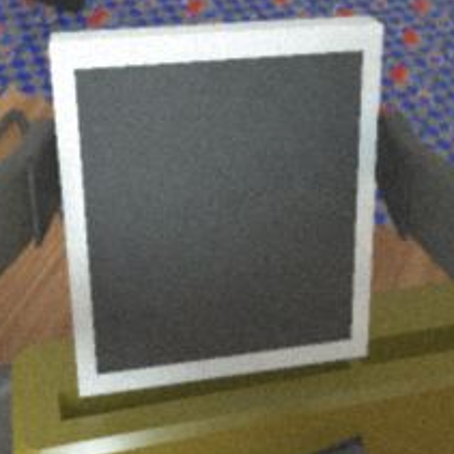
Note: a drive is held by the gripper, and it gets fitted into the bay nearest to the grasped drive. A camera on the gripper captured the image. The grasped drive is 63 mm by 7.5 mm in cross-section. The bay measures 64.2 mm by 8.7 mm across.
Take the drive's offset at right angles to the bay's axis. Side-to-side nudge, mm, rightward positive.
-3.5 mm
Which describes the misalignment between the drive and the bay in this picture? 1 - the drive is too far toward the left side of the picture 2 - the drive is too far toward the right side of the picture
2
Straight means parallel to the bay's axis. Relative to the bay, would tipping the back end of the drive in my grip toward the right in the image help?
Yes
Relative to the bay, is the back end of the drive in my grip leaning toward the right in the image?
No
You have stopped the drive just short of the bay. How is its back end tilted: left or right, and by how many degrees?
Left, 2°
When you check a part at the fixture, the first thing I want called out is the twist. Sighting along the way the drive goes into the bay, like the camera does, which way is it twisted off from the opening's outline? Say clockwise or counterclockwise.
clockwise
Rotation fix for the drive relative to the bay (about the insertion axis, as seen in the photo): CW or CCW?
CCW
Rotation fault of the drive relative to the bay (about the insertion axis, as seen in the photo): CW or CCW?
CW
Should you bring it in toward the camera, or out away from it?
In toward the camera
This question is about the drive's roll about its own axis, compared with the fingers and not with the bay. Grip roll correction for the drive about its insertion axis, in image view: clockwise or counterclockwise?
clockwise
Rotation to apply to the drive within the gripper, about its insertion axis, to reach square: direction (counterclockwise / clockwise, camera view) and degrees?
clockwise, 10°
